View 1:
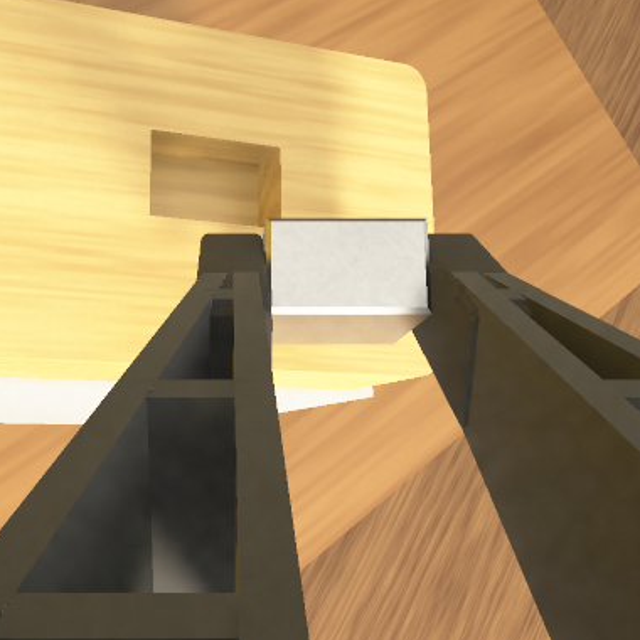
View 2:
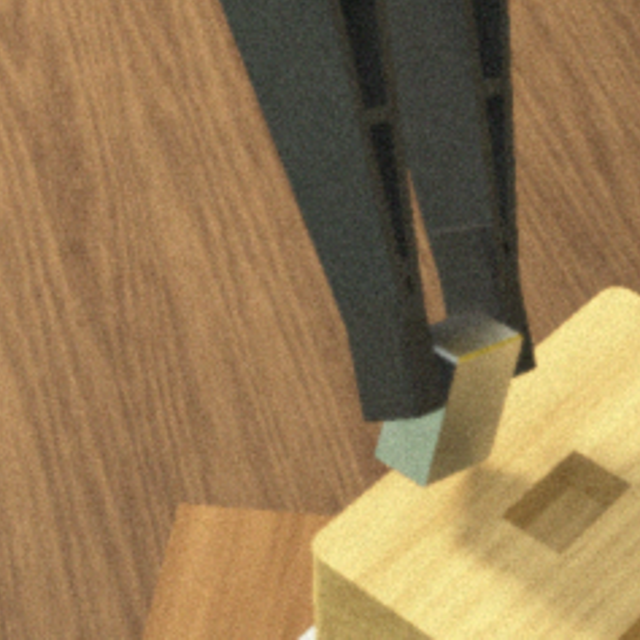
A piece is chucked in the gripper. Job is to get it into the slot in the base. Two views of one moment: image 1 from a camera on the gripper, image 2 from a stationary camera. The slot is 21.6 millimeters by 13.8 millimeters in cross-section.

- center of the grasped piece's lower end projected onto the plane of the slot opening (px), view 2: (432, 490)
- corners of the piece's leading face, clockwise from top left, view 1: (262, 270), (385, 270), (388, 340), (263, 340)
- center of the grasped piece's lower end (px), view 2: (432, 460)
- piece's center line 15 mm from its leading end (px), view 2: (451, 386)
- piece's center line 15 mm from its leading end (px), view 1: (337, 283)
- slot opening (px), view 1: (217, 180)
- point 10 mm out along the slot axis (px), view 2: (569, 461)

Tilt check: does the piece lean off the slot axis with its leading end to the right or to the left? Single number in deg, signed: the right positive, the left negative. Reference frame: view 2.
-12

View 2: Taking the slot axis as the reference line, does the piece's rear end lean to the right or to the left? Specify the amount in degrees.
12° right
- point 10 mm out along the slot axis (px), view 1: (240, 158)

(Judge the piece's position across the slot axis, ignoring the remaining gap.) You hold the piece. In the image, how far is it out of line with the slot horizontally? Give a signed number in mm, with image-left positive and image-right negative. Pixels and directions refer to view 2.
+24.7 mm
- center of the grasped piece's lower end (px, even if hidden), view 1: (325, 305)

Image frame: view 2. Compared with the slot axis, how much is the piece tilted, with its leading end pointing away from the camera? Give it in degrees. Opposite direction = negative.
-17

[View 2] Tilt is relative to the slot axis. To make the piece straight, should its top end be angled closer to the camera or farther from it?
It should be angled closer to the camera.
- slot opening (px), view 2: (567, 500)
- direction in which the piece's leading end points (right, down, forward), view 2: [-0.24, 0.94, 0.24]
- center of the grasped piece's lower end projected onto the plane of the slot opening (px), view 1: (302, 314)

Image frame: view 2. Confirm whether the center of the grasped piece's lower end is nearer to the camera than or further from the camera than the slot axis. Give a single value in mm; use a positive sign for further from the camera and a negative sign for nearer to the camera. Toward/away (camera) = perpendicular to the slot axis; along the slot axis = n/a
+1.5

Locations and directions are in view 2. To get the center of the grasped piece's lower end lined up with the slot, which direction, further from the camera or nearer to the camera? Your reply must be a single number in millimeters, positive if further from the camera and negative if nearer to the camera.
-1.5
